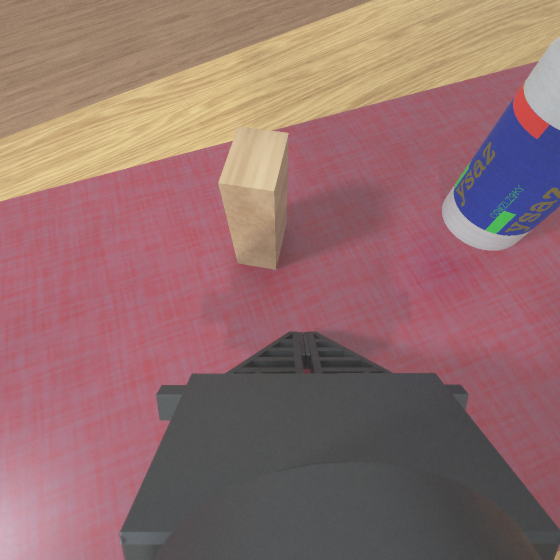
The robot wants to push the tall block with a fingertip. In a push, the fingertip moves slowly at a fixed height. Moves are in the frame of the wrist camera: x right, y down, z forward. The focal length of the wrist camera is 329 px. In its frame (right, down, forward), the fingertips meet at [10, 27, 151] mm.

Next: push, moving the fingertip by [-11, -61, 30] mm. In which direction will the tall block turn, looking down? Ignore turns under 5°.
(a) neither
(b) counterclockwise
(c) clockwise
b

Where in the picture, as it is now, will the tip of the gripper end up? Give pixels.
[279, 217]

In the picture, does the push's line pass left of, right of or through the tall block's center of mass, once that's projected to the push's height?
Right of it

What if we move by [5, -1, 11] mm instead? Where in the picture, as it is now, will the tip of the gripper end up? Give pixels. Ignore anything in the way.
[310, 333]
